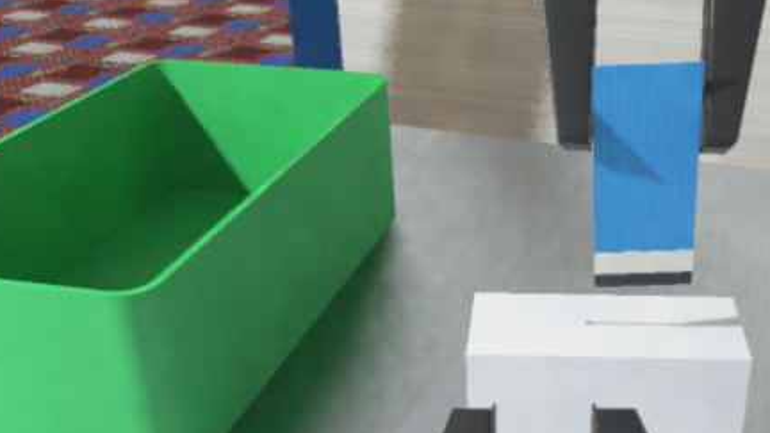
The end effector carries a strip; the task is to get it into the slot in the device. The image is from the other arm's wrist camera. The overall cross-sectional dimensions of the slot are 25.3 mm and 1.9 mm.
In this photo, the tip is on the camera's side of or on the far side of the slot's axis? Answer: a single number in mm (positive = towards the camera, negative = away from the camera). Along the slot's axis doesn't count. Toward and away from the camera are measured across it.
+8

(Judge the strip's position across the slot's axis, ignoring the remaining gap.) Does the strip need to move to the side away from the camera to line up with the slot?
Yes

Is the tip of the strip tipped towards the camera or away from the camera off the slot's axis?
away

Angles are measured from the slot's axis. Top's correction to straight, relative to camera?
7° away from the camera.

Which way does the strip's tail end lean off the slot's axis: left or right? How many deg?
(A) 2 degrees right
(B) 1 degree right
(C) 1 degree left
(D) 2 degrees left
D

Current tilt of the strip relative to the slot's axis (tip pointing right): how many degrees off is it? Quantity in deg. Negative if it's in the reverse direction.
+2

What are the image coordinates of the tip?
(642, 284)

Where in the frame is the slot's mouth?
(634, 322)

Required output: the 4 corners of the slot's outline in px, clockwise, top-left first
(587, 320), (681, 321), (681, 325), (587, 323)

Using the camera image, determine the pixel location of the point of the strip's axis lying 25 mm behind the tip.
(644, 198)

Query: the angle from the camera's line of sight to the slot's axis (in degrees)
61

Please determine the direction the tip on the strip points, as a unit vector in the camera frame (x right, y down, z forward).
[0.05, 0.81, 0.59]

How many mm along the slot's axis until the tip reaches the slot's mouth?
16 mm

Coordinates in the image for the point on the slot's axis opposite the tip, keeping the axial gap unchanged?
(637, 269)

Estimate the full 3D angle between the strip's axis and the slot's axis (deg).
7
